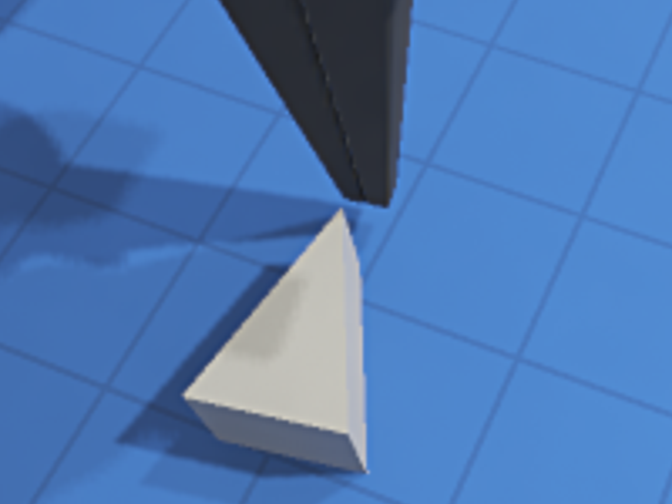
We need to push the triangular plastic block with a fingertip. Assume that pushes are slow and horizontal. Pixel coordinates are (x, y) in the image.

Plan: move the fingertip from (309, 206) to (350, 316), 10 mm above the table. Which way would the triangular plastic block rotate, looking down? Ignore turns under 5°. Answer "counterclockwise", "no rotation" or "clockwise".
clockwise
